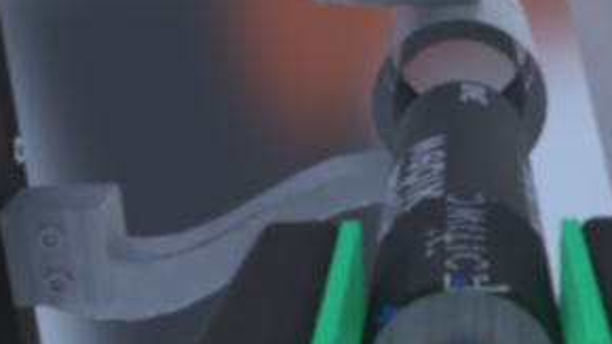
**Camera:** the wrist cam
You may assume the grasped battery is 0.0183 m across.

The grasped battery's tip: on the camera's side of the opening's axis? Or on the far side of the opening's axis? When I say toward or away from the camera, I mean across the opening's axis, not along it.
Far side
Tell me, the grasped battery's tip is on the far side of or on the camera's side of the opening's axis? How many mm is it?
Far side, 1.9 mm
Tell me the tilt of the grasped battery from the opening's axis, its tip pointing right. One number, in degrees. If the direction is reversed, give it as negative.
0
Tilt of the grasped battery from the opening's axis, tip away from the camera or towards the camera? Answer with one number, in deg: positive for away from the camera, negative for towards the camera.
0
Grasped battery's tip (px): (461, 142)
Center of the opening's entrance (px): (459, 105)
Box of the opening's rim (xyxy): [392, 40, 526, 169]
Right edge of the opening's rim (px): (527, 104)
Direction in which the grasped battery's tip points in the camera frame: [0.00, -0.35, 0.94]
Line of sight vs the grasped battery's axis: 18°
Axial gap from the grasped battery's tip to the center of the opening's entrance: 11.8 mm
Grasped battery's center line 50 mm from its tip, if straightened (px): (464, 303)
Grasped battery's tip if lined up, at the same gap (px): (460, 130)
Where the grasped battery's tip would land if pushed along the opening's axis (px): (460, 117)
